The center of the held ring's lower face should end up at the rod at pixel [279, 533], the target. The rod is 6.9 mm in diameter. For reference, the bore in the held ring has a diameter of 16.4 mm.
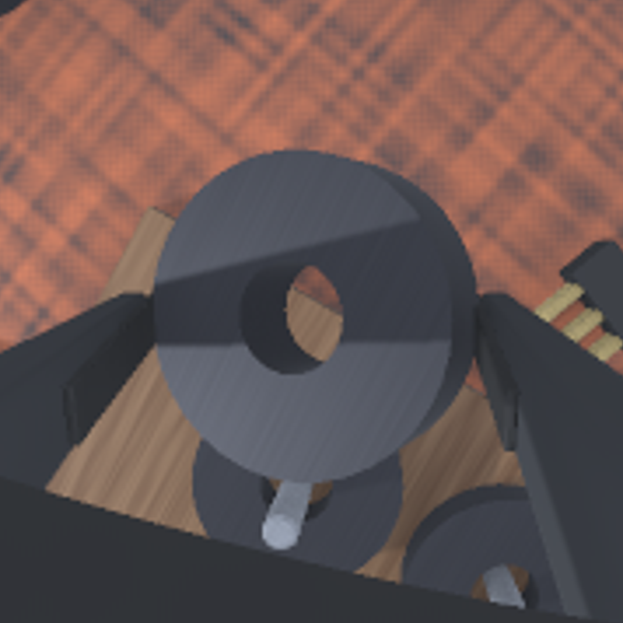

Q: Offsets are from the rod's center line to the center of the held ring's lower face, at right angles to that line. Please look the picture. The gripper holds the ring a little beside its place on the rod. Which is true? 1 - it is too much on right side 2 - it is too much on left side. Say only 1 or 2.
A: 1

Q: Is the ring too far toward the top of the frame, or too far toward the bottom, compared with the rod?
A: Too far toward the top

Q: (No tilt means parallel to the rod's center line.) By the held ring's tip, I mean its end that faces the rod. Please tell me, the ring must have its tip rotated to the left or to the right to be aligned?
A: To the left.

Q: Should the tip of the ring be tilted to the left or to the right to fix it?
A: The tip should be tilted to the left.
